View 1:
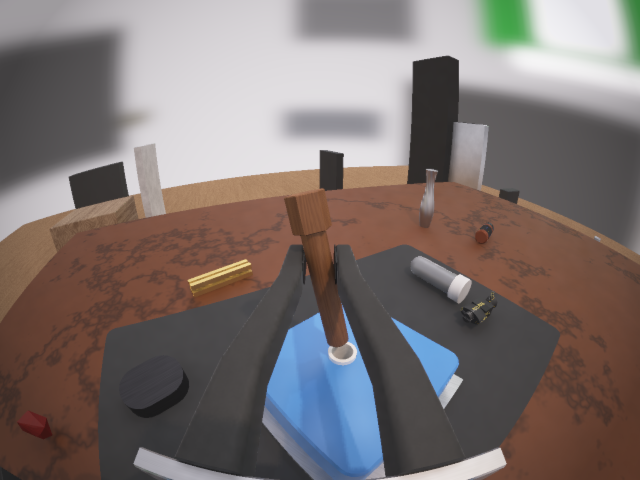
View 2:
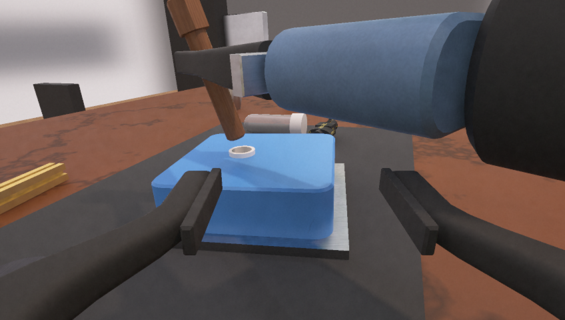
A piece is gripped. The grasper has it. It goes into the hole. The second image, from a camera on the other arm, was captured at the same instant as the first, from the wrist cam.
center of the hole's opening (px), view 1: (342, 351)
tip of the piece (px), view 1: (338, 342)
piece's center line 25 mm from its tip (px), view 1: (330, 307)
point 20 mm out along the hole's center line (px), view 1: (344, 329)
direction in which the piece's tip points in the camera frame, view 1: [0.21, 0.95, 0.25]
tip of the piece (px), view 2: (237, 138)
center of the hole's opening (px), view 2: (241, 149)
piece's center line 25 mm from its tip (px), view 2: (222, 102)
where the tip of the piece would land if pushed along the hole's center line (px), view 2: (238, 150)
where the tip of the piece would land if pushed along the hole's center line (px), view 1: (337, 351)
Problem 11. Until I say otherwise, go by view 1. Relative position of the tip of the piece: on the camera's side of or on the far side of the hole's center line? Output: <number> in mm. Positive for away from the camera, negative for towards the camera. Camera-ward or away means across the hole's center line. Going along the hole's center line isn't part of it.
-0.6
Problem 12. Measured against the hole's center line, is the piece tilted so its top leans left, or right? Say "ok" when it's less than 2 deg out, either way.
left
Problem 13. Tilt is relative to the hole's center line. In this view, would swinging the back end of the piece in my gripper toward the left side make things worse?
Yes
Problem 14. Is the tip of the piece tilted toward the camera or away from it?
toward
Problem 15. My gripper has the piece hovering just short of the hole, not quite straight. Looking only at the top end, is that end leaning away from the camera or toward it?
Away from the camera.
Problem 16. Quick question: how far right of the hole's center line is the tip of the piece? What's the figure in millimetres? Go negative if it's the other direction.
-3.0
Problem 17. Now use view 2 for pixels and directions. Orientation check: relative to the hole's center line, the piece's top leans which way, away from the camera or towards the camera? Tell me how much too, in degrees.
3 deg away
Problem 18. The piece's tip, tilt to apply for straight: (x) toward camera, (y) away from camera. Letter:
y
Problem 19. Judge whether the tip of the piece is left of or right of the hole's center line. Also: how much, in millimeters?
2.5 mm left
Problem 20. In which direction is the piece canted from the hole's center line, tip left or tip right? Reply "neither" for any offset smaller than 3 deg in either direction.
right
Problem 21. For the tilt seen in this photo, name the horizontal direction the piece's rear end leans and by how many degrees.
Left, 16°
